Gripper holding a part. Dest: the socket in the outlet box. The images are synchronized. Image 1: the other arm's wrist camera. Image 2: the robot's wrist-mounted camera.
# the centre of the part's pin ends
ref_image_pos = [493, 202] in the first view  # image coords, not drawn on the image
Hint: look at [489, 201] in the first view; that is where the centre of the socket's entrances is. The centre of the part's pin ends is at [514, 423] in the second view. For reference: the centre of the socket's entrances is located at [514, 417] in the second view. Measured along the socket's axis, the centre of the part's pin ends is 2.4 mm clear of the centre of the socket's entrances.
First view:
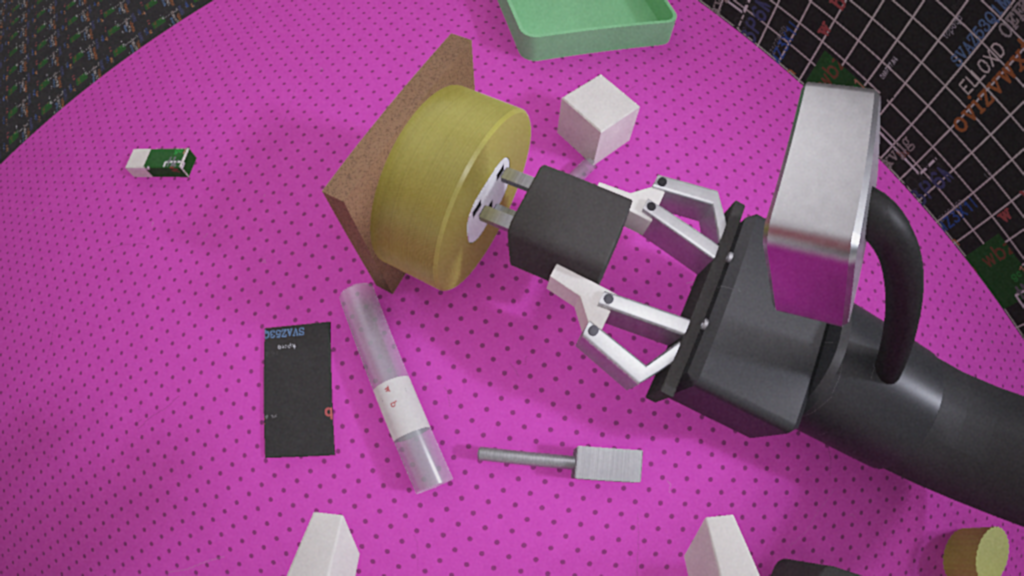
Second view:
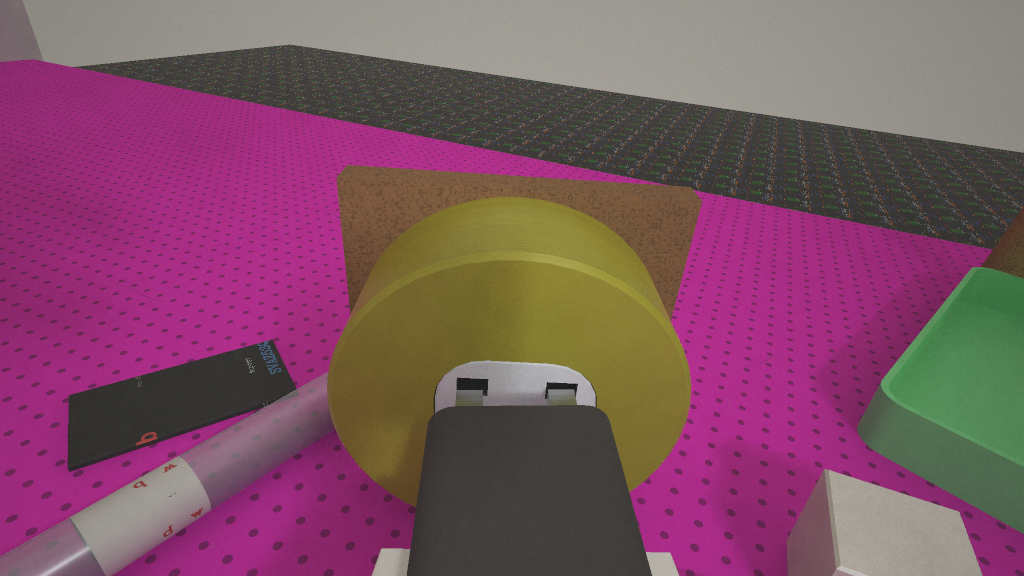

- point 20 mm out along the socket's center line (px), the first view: [527, 218]
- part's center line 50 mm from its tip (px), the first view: [593, 243]
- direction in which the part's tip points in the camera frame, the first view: [-0.90, -0.39, 0.17]
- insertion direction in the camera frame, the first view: [-0.89, -0.43, 0.16]
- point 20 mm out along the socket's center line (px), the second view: [514, 481]
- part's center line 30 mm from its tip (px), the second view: [520, 529]
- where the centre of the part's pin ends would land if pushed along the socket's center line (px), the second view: [514, 417]
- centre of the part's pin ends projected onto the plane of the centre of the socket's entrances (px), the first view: [489, 200]

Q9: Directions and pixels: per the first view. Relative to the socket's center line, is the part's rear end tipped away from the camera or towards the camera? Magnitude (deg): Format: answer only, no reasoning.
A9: 0°

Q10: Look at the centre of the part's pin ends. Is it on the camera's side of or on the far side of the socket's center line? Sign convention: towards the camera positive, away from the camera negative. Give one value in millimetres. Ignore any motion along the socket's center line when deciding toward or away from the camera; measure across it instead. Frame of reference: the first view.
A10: 0.1

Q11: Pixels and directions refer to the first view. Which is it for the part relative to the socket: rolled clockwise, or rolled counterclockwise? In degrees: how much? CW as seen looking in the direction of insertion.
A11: counterclockwise, 3°

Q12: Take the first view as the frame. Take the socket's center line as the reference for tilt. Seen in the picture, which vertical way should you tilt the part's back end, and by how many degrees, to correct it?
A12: Down, 2°
